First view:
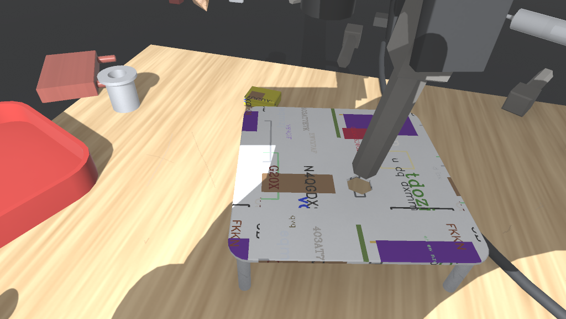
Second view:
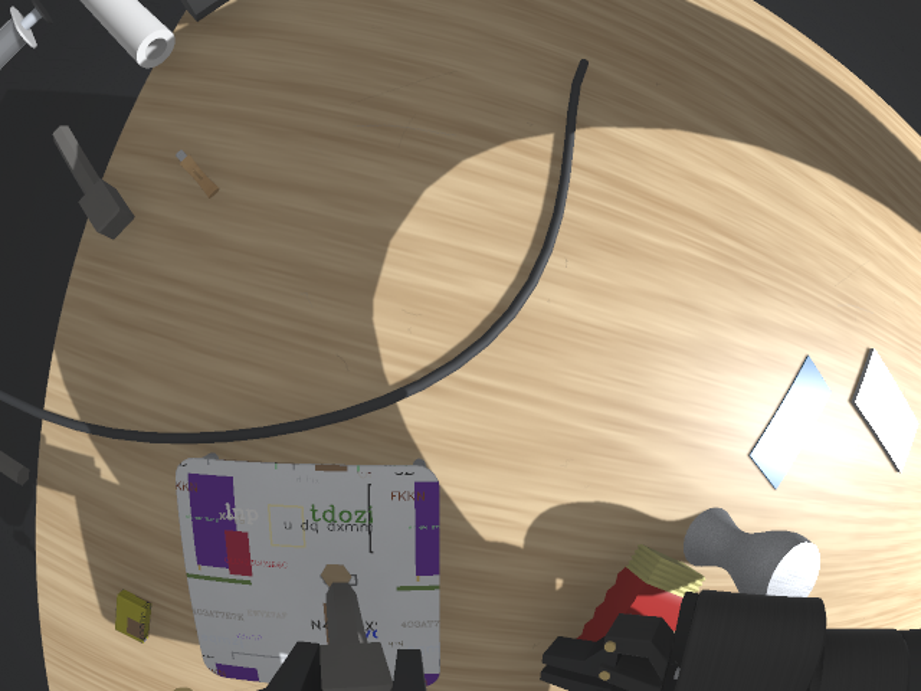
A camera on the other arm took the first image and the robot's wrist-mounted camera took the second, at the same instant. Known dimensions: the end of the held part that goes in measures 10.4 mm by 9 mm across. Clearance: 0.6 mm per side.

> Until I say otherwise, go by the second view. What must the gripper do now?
Swing the held part's back end 7° left and 7° away from the camera, pivoting on its tip. Move the held part 3.0 mm left. Then slide it straight in.
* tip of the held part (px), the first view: [363, 169]
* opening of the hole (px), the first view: [359, 184]
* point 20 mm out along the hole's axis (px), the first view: [369, 148]
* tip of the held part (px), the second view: [340, 594]
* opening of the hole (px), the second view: [335, 577]
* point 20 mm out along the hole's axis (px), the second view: [329, 603]
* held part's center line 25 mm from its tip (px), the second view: [345, 626]
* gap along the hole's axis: 11.4 mm
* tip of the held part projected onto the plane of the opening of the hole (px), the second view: [343, 579]
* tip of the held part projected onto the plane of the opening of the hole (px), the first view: [358, 188]
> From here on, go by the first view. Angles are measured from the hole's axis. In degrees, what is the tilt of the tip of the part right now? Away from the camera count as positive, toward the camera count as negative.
+6°
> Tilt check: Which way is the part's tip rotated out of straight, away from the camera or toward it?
The tip is rotated 6° away from the camera.
